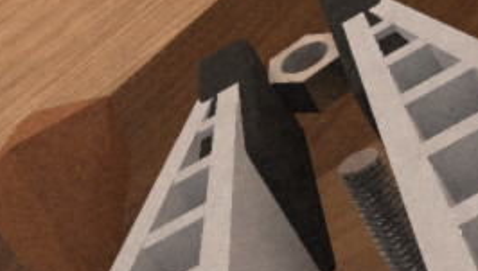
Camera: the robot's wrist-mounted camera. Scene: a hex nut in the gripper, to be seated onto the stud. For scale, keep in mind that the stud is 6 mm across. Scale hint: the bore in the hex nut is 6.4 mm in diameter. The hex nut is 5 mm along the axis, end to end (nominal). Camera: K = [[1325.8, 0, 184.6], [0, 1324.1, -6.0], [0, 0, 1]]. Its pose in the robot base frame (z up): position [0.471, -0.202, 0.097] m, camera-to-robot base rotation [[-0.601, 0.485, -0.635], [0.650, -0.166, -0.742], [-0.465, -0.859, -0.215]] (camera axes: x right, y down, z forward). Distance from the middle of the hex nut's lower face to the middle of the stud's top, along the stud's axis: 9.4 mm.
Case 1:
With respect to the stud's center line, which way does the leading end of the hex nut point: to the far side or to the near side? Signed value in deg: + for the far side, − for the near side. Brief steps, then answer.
If it were straight, the hex nut would be seen about 71° from end-on
It's seen about 62° from end-on
Its upper end leans 71 - 62 = 9° to the near side, so its leading end points to the far side
So: 9
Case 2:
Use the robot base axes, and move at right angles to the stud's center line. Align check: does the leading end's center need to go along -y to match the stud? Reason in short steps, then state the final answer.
Move right ≈ -0.2 mm, along [-0.72, 0.69, 0.00]
Move to the far side ≈ -2.3 mm, along [-0.69, -0.72, 0.00]
y: -0.2 × 0.69 + -2.3 × -0.72 = 1.5 mm
So: No
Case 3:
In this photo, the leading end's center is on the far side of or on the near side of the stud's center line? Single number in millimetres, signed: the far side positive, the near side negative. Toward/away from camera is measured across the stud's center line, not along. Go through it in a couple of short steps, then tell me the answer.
Leading end at [322, 90], stud at [358, 160]
Gap along the axis ≈ 9.4 mm
Pushed straight on, it lands at [355, 154]
Its miss has a component of 7.1 px to the far side
Scale that way ≈ 3.07 px/mm
Offset = 7.1 / 3.07 = 2.3 mm
So: 2.3
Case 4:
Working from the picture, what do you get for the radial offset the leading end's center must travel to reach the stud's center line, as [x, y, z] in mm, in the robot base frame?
[1.7, 1.6, 0.0]
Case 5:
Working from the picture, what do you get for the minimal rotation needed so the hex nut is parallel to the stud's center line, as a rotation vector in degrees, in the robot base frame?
[6, -7, 0]
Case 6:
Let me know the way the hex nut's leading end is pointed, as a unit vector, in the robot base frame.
[-0.12, -0.10, -0.99]
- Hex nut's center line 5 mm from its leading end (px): [304, 58]
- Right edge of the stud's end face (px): [379, 150]
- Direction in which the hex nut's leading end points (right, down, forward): [0.47, 0.81, 0.36]
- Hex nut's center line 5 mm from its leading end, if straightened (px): [304, 55]
